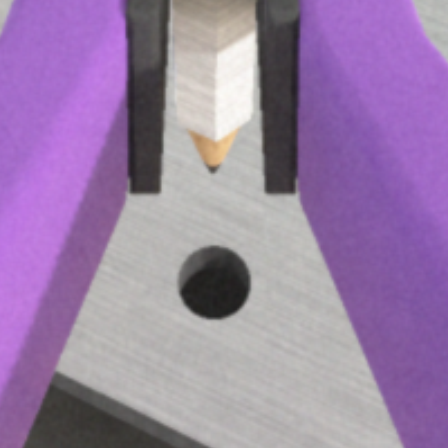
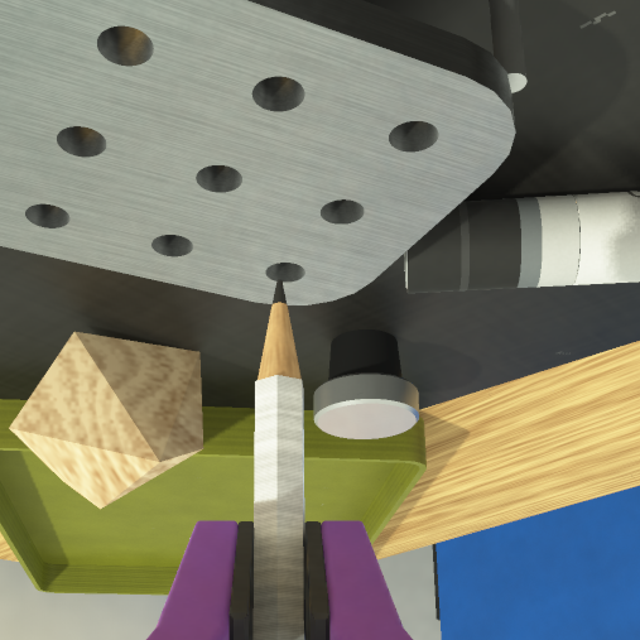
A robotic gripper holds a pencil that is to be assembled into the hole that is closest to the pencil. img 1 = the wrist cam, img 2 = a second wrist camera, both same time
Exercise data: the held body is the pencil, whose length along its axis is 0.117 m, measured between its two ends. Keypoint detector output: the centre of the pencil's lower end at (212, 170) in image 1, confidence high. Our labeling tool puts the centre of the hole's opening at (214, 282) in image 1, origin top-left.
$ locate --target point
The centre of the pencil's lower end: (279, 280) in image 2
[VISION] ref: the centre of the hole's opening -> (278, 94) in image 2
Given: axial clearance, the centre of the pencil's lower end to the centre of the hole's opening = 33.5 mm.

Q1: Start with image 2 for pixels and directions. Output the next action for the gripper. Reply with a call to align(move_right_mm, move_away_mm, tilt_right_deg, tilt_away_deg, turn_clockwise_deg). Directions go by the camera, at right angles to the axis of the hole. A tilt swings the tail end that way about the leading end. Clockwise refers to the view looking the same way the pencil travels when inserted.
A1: align(-0.2, -0.4, 0, 0, 0)
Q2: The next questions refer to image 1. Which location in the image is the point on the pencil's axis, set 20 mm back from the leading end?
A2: (212, 87)
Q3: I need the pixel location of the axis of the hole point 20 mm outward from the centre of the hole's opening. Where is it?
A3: (214, 221)
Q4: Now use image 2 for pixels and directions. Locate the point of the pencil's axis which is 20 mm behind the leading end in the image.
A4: (279, 405)
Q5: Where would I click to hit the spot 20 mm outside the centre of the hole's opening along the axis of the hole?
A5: (278, 201)
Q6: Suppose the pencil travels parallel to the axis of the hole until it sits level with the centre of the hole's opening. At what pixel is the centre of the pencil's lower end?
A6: (279, 96)
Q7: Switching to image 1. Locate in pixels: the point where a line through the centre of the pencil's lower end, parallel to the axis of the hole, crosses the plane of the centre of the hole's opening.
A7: (212, 279)
